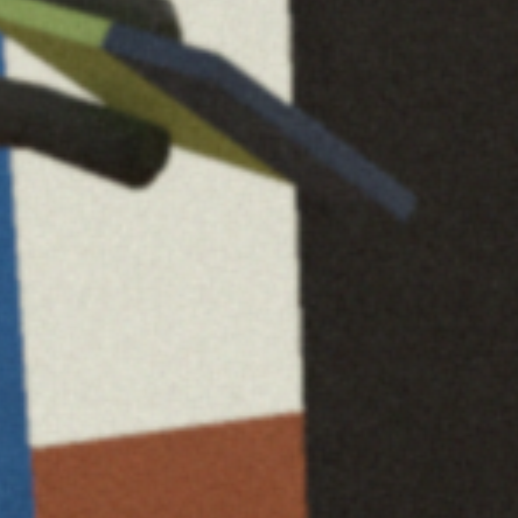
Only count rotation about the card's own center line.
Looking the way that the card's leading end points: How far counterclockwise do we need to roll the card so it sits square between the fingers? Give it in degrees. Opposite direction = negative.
-27

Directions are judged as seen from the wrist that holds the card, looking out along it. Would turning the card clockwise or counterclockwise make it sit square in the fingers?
Clockwise
